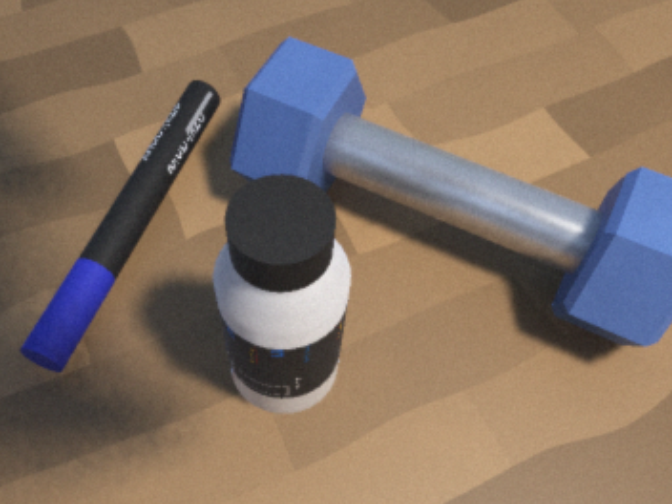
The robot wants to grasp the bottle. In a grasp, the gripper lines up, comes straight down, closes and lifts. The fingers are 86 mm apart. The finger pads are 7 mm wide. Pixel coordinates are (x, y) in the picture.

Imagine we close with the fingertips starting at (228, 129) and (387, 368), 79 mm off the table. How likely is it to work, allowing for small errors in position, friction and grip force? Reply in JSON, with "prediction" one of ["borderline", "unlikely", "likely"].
{"prediction": "likely"}
